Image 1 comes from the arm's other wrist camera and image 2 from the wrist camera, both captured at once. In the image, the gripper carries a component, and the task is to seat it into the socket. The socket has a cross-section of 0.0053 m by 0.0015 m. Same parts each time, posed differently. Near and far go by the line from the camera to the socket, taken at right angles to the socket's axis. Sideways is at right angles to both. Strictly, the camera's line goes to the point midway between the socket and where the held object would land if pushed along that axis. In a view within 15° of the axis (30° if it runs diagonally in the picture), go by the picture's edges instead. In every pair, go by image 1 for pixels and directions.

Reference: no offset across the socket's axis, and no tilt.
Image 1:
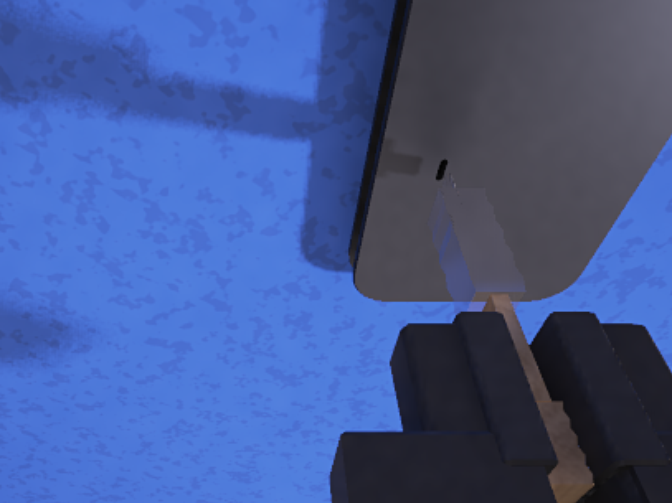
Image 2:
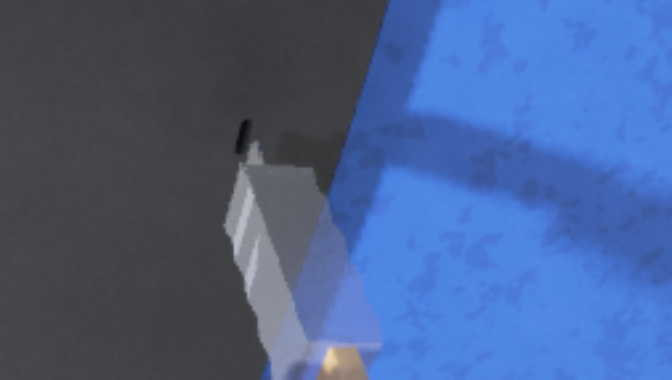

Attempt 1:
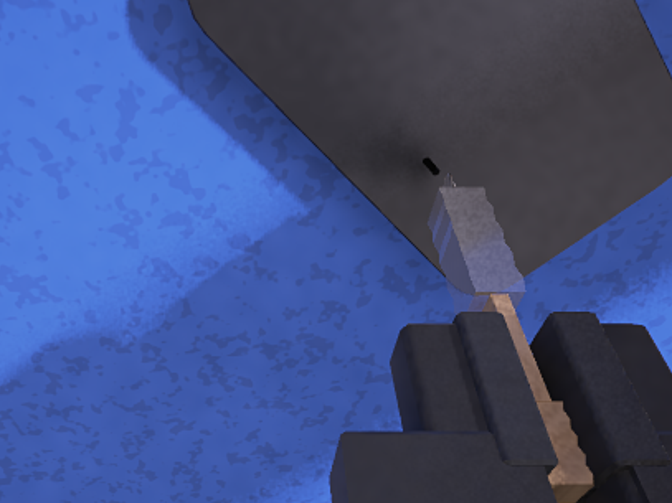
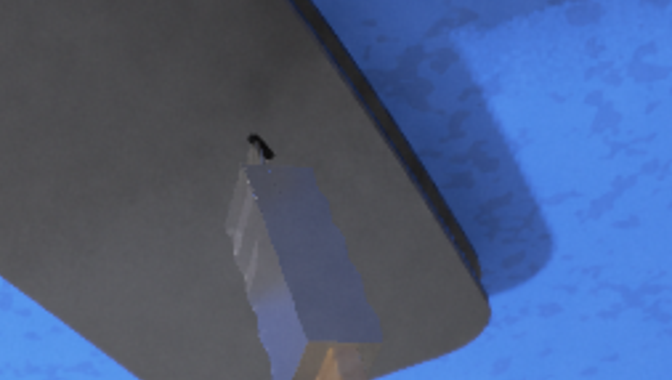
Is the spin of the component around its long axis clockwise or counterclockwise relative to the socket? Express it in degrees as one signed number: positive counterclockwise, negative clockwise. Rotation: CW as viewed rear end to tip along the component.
-44
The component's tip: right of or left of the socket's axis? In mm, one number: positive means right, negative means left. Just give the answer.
0.4
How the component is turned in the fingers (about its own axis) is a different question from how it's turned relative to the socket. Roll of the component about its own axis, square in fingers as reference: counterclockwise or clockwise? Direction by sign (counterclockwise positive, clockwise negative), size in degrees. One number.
0
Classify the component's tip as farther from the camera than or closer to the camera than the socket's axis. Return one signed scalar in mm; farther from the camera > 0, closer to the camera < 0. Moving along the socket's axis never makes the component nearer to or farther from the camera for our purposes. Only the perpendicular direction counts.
2.8
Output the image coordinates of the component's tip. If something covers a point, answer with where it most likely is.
[445, 181]
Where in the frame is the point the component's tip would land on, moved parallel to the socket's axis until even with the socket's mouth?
[439, 173]
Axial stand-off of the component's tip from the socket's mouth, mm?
3.5 mm

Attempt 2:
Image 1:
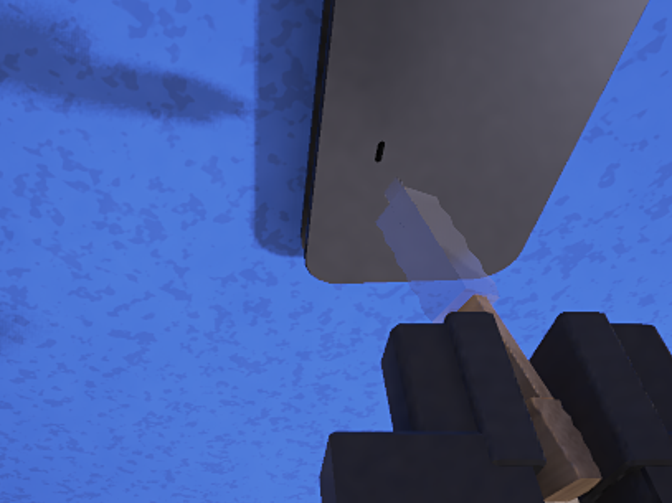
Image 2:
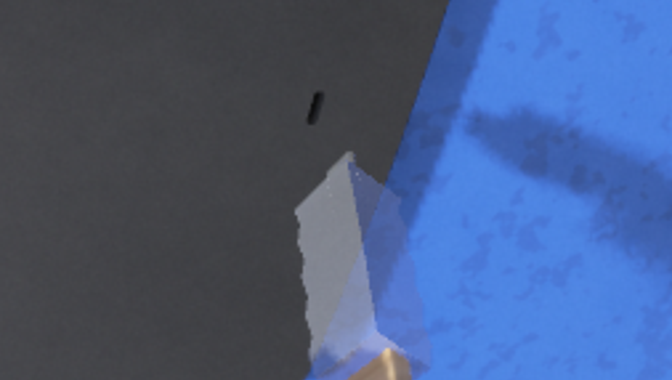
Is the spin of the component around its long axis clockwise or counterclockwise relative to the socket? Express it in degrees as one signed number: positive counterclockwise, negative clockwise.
-26
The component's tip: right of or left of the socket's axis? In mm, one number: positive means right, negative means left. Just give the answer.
0.0
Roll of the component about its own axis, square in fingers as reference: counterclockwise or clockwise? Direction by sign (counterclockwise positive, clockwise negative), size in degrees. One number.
-26
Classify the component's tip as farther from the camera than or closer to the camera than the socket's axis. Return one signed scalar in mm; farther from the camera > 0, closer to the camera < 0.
0.0
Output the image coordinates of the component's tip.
[391, 185]
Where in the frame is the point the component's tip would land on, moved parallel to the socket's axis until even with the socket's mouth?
[379, 151]
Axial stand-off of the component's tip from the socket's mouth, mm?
11.7 mm
